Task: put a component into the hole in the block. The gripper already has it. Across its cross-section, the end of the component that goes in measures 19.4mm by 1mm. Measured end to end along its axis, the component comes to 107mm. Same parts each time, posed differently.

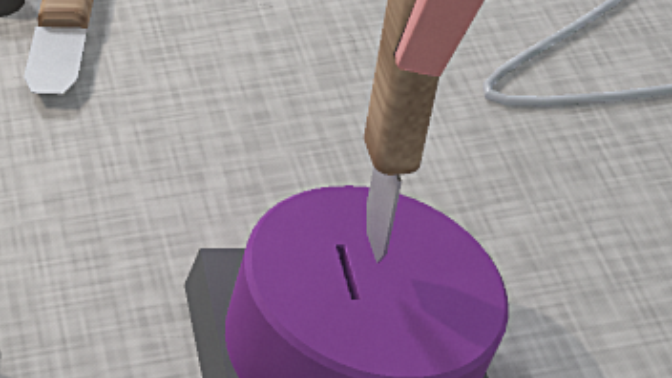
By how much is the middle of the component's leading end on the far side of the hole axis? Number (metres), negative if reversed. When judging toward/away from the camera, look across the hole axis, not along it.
0.0020
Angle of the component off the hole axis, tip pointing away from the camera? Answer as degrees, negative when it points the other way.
4
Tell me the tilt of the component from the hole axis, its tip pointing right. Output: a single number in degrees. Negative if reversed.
7
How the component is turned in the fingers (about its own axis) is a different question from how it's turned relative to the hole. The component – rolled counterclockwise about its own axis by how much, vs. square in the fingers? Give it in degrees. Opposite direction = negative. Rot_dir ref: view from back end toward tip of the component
10
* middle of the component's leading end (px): [372, 248]
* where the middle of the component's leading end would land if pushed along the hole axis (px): [363, 272]
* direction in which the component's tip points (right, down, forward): [-0.04, 0.65, 0.76]

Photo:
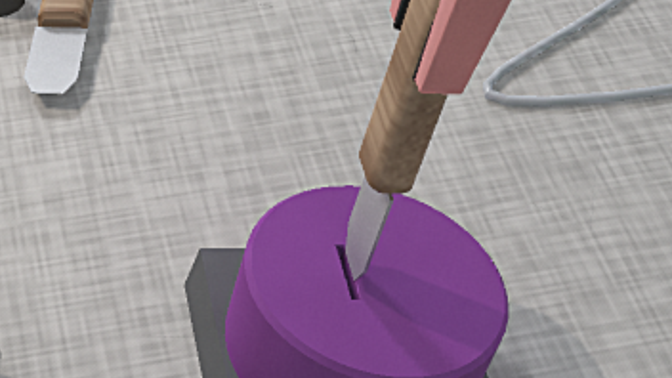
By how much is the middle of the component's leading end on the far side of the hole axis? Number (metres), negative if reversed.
0.0000
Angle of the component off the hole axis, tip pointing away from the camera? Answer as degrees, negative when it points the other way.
0
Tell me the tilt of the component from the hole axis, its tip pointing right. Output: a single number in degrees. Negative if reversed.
0
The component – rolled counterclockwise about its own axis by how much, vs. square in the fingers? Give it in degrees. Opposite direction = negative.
0
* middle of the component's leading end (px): [350, 266]
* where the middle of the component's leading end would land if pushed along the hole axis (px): [348, 271]
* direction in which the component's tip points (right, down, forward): [-0.17, 0.66, 0.73]

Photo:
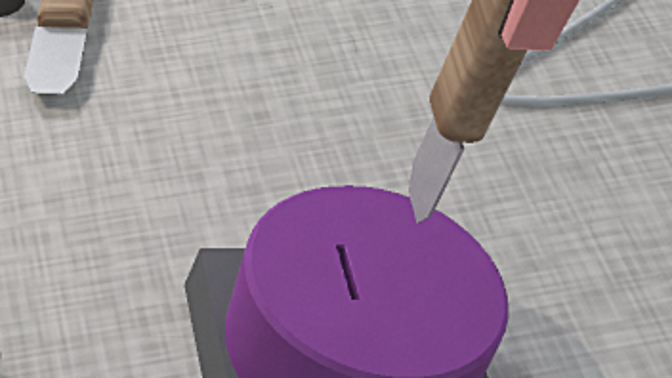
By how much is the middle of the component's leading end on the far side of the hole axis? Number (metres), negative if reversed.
0.0069
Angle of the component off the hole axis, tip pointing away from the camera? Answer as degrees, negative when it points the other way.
7
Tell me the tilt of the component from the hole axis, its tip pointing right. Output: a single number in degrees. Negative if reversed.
-3
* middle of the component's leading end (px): [413, 206]
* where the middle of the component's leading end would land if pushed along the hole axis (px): [389, 269]
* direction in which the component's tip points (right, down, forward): [-0.17, 0.56, 0.81]

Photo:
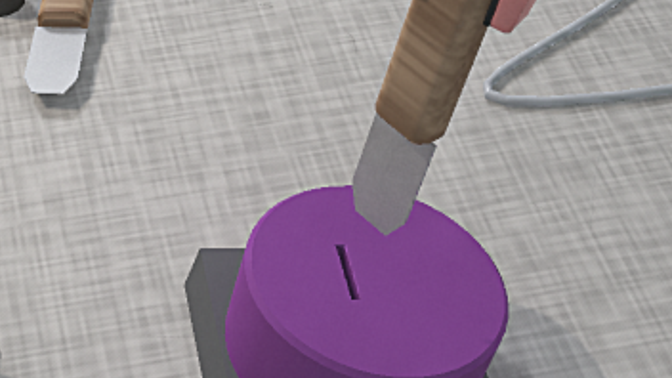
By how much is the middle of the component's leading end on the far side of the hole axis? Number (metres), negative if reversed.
-0.0064
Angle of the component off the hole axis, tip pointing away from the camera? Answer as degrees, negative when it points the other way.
1
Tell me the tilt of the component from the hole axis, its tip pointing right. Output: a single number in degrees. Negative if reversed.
0
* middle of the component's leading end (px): [370, 222]
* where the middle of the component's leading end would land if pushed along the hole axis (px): [347, 287]
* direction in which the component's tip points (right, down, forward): [-0.17, 0.65, 0.74]

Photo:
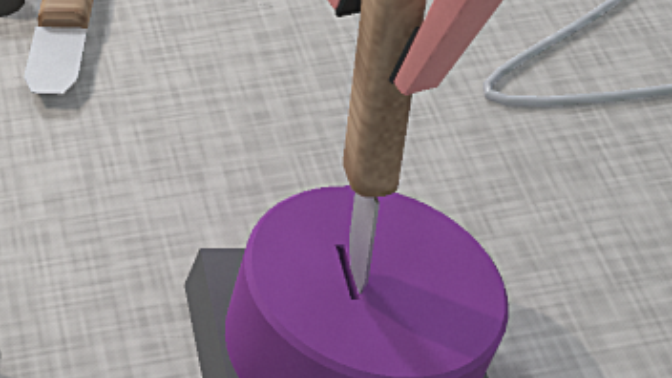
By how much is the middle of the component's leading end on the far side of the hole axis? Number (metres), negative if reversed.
-0.0042
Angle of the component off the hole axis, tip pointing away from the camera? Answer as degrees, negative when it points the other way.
-2
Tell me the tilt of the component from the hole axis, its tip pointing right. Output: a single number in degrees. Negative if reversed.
9
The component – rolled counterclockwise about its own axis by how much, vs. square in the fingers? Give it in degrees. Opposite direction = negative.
-24
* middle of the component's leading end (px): [355, 281]
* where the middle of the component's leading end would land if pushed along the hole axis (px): [354, 284]
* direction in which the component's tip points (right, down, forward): [-0.03, 0.73, 0.68]

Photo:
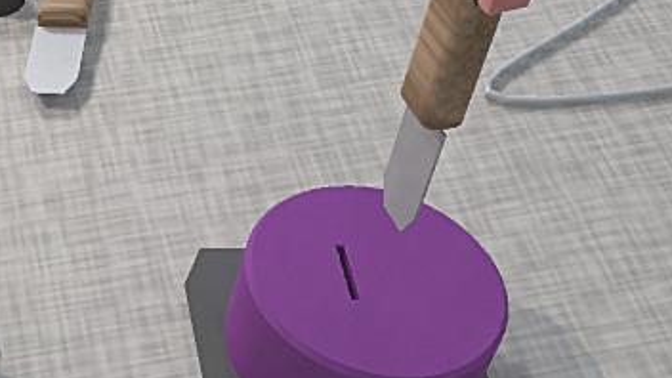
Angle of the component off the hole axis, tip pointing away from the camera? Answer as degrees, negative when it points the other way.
-4
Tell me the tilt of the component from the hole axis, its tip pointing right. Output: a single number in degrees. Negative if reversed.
1
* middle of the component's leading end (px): [392, 218]
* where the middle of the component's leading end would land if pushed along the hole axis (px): [370, 278]
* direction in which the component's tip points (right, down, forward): [-0.17, 0.71, 0.68]

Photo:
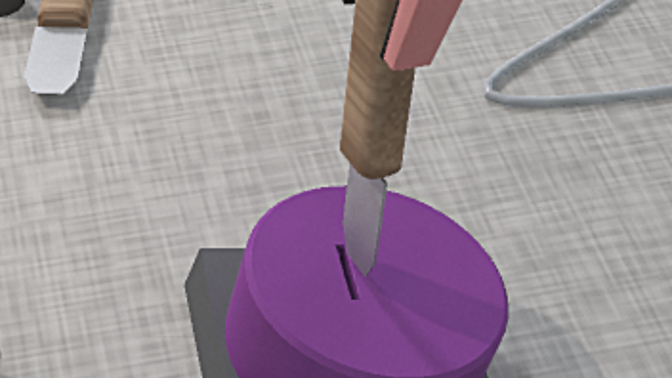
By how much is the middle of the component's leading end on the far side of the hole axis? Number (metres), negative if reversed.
0.0013
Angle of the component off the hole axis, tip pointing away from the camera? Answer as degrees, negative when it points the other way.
-3
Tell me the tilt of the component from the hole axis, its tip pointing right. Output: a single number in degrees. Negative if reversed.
10
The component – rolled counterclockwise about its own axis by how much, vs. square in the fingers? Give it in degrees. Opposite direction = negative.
0
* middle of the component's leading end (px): [356, 264]
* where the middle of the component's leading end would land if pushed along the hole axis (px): [354, 270]
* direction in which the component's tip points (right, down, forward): [-0.02, 0.74, 0.67]

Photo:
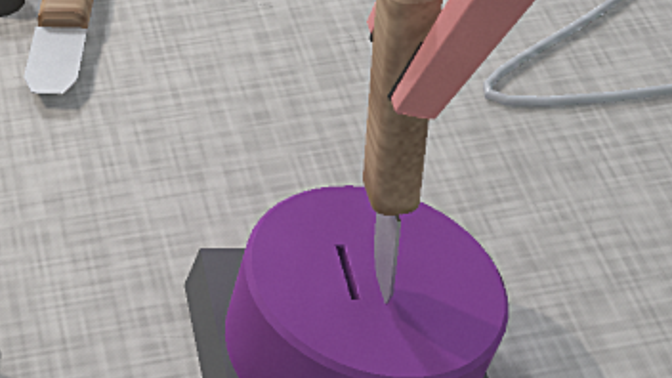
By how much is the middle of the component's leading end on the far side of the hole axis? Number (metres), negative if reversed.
-0.0051
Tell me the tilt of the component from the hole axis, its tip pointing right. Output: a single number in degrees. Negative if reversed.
11
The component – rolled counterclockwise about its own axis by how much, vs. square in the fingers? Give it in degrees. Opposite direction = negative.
1
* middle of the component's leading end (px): [381, 289]
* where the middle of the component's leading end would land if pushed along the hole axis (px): [379, 296]
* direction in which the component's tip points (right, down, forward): [0.03, 0.67, 0.74]
